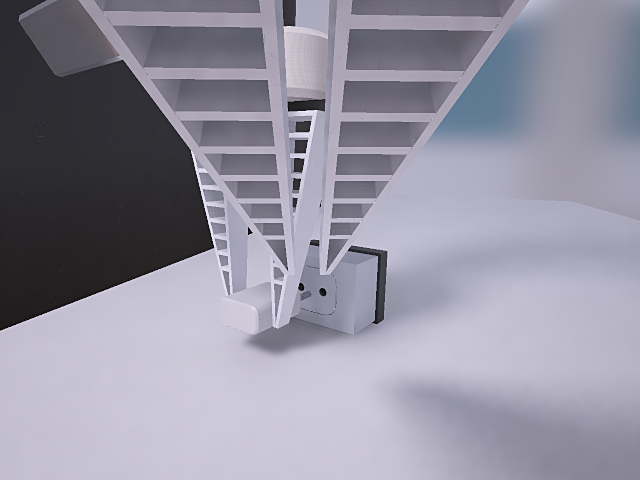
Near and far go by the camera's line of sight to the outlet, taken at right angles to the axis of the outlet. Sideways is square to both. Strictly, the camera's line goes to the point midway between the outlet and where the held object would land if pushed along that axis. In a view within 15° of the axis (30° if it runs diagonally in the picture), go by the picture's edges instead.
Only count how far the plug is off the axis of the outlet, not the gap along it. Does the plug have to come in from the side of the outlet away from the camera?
Yes
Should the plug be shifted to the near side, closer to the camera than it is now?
Yes
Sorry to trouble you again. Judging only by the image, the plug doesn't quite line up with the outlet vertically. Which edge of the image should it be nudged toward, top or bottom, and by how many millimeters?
Bottom, 2.6 mm
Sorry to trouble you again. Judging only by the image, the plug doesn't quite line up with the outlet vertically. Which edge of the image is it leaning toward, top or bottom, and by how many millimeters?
Top, 2.6 mm
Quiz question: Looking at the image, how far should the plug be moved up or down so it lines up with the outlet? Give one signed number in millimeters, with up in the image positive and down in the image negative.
-2.6 mm
